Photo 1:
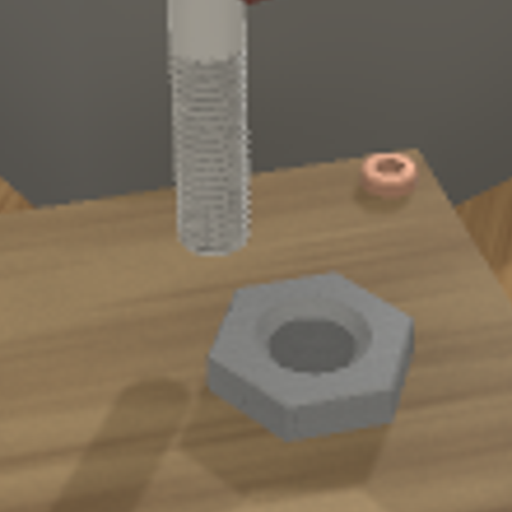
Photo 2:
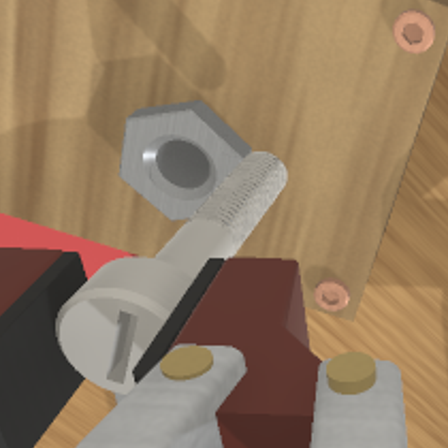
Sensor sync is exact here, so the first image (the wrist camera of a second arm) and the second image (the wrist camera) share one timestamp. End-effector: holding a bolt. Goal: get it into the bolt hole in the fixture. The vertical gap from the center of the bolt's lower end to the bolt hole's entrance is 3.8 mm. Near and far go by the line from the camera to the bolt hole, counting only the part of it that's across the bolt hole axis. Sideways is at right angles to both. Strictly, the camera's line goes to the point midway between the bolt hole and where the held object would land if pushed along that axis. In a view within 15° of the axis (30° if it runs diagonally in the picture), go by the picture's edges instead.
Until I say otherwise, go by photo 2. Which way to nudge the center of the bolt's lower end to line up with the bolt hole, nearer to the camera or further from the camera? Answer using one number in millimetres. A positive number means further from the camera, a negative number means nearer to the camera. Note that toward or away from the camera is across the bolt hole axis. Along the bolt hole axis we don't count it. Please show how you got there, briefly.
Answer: Photo 2: tip at (264, 172), bolt hole at (179, 168)
Photo 1: tip at (213, 235), bolt hole at (312, 334)
Let g be the gap along the axis, d the offset away from photo 2's camera, and s the offset to the right in photo 2
s ≈ 10.8 mm
In photo 2 it looks -8.1 mm out along the axis: 0.56 g + 0.83 d - 0.05 s = -8.1
In photo 1 it looks 10.3 mm out along the axis: 0.77 g - 0.04 d + 0.64 s = 10.3
Solving: g = 3.8 mm, d = -11.7 mm
=> +11.7

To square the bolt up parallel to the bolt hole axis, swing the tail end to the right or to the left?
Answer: Right

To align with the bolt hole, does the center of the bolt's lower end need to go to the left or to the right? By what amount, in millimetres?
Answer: 10.8 mm left

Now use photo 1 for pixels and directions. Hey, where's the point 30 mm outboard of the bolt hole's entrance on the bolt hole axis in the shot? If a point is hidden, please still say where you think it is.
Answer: (317, 93)

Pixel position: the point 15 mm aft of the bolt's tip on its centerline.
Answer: (210, 123)

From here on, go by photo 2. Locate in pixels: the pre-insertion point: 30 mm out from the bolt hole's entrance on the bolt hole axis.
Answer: (97, 257)

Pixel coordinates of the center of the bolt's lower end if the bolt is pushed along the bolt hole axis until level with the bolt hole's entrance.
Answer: (271, 163)

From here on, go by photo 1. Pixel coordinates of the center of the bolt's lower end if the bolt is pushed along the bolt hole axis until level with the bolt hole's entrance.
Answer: (213, 262)

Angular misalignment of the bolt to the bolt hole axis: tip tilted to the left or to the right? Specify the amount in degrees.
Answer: 1° right
